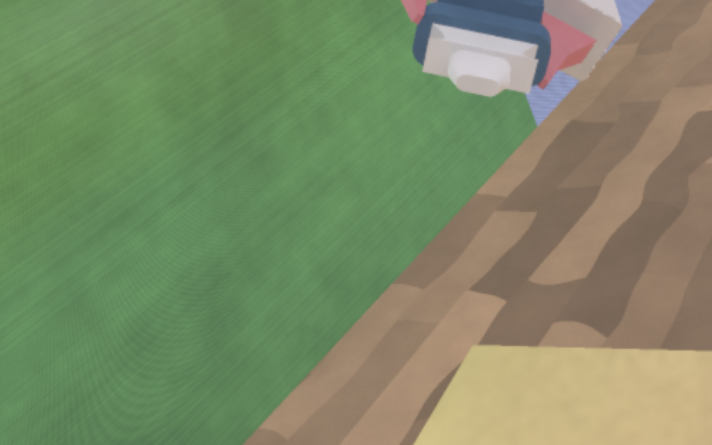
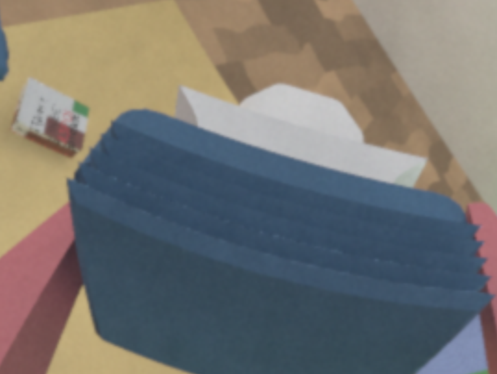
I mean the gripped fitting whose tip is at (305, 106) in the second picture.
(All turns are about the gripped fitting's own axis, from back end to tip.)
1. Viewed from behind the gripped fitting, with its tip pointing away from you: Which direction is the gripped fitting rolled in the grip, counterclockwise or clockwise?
clockwise
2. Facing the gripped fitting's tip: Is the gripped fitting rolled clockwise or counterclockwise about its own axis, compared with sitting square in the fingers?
counterclockwise
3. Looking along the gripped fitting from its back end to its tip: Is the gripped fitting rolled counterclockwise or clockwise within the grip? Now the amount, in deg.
clockwise, 18°
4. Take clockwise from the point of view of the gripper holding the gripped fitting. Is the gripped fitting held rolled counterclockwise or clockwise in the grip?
clockwise
